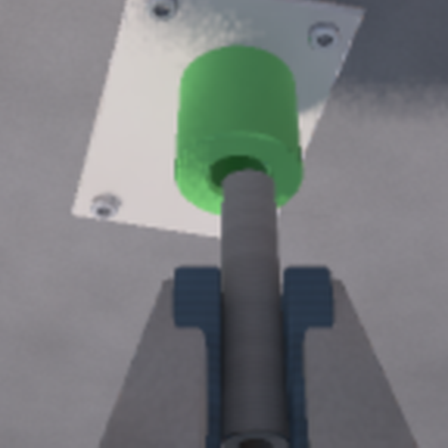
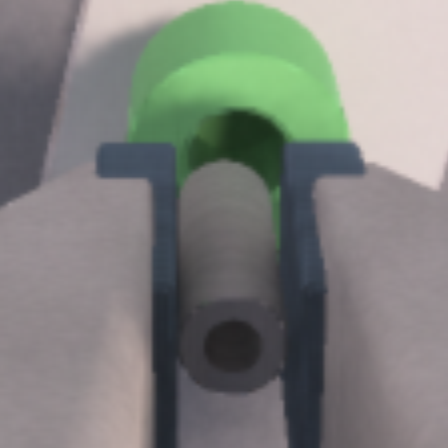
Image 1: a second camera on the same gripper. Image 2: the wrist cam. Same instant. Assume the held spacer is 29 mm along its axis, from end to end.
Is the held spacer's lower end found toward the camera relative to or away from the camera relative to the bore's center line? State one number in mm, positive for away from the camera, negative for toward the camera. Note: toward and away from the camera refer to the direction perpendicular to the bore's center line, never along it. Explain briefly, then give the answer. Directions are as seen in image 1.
Image 1: tip at [248, 186], bore at [238, 177]
Image 2: tip at [224, 204], bore at [239, 161]
Let g be the gap along the axis, d the offset away from image 1's camera, and s the offset to the right in image 1
s ≈ 1.4 mm
In image 1 it looks 1.1 mm out along the axis: 0.83 g + 0.56 d = 1.1
In image 2 it looks 3.6 mm out along the axis: 0.38 g - 0.92 d - 0.06 s = 3.6
Solving: g = 3.1 mm, d = -2.7 mm
=> -2.7
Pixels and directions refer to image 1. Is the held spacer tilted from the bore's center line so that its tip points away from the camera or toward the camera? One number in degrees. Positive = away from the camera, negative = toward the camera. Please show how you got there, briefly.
Tip at [248, 186]
20 mm back along its center line: [252, 351]
If it were straight, that would be at [252, 345]
The difference has a component of 5.7 px away from the camera
At about 4.63 px/mm, that's 5.7 / 4.63 = 1.2 mm
Its back end leans asin(1.2 / 20) = 3° that way, so its tip points toward the camera
=> -3
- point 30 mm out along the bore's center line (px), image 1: [242, 428]
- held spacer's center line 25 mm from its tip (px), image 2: [231, 323]
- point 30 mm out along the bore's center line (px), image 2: [253, 321]
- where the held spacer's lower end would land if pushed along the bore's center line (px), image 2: [223, 190]
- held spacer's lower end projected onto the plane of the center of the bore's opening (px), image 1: [247, 165]
